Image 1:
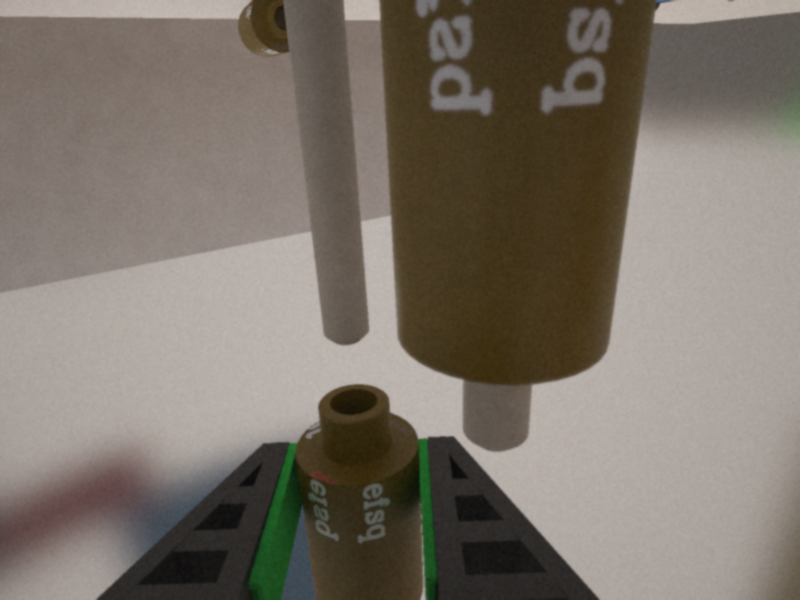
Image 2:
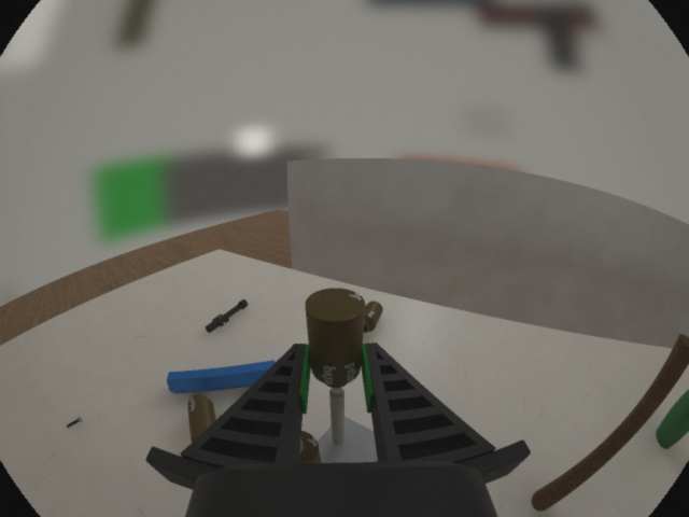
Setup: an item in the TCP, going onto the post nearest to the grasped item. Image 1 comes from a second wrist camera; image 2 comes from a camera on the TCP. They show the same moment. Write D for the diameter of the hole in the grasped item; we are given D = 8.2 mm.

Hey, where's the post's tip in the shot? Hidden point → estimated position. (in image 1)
(347, 338)
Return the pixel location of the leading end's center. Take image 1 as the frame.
(353, 401)
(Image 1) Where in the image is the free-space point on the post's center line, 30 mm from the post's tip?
(361, 478)
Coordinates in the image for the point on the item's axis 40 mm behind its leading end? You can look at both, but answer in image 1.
(368, 575)
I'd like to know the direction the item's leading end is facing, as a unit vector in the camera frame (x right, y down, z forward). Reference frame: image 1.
[-0.04, -0.93, -0.35]
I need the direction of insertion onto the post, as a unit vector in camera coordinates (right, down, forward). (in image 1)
[-0.05, -0.91, -0.40]
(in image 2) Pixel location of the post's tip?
(336, 390)
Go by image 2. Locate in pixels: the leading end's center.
(336, 378)
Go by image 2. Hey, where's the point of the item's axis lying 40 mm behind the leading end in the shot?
(335, 308)
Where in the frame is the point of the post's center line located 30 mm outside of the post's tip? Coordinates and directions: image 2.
(336, 345)
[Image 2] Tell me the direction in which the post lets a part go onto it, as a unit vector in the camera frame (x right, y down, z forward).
[-0.01, 0.94, 0.35]
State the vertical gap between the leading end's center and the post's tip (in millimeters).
11 mm
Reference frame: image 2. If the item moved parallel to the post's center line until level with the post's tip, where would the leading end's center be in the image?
(336, 393)
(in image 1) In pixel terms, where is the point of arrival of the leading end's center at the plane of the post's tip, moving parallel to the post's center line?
(348, 343)
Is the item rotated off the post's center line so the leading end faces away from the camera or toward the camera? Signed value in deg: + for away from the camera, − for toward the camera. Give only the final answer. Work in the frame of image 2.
3
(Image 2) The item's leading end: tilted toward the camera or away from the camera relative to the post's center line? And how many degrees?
Away, 3°
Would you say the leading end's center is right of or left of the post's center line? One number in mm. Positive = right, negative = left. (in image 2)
0
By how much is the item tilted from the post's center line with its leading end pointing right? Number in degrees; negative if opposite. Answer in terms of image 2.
0
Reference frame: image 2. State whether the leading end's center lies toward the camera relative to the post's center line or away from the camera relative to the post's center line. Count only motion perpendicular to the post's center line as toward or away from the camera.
Toward
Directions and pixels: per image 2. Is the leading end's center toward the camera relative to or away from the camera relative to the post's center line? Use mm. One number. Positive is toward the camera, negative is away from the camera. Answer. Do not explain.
2
